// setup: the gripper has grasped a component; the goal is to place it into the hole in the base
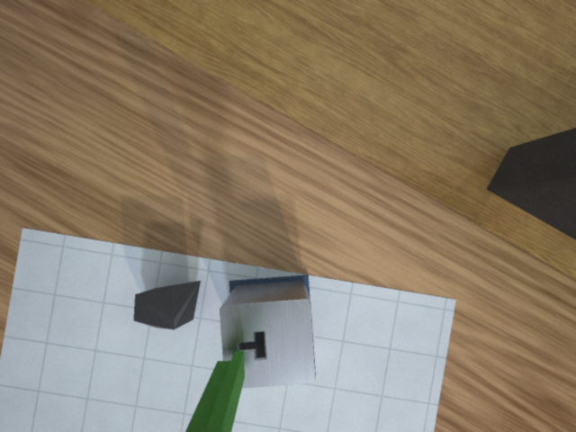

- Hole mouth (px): [251, 346]
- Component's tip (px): [231, 364]
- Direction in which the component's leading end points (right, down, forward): [-0.02, 0.00, 1.00]
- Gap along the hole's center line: 6.2 mm
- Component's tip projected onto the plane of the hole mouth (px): [232, 358]
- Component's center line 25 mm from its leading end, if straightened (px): [221, 390]
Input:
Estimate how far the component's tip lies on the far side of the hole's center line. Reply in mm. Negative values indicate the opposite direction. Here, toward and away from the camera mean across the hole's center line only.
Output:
11.7
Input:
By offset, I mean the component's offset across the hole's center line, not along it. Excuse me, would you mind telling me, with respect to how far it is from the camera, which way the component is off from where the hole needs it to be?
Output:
Too far from the camera
